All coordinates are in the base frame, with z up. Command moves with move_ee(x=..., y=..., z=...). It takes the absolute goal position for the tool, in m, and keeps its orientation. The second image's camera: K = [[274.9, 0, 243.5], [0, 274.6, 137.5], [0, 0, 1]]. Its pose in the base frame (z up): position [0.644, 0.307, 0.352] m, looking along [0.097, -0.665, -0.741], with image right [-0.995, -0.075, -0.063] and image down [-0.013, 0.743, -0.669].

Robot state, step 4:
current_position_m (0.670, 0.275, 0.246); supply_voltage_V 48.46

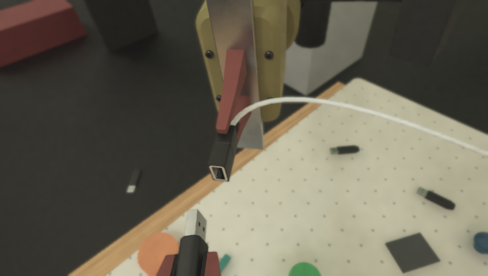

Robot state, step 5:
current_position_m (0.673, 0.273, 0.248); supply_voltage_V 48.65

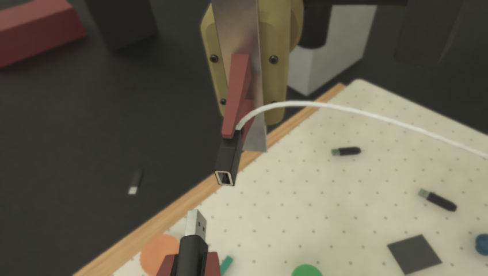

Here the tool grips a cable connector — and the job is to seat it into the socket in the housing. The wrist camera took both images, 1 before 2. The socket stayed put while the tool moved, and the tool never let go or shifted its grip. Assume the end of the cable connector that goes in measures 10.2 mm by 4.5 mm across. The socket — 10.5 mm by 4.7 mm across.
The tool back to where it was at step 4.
move_ee(x=0.670, y=0.275, z=0.246)

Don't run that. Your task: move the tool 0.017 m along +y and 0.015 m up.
move_ee(x=0.673, y=0.290, z=0.263)

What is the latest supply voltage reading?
48.65 V
